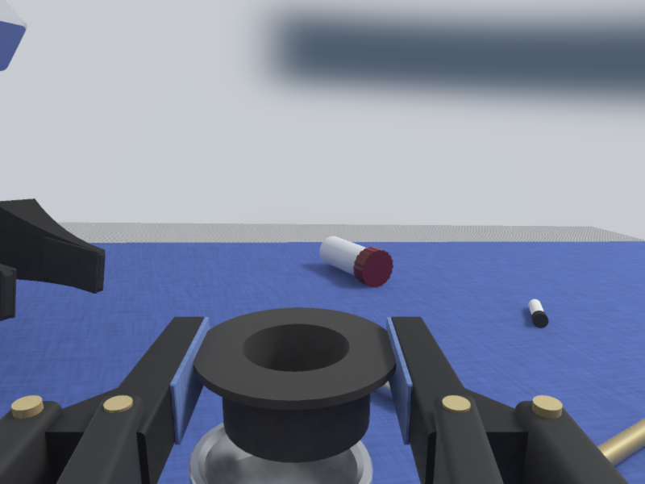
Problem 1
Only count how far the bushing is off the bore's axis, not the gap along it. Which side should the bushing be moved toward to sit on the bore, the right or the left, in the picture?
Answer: left
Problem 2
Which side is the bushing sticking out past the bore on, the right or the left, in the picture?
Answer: right
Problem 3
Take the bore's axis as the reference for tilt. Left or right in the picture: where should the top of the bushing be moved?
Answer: Right
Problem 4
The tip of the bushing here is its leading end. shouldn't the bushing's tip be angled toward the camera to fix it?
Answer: yes
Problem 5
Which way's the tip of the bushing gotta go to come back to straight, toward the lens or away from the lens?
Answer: Toward
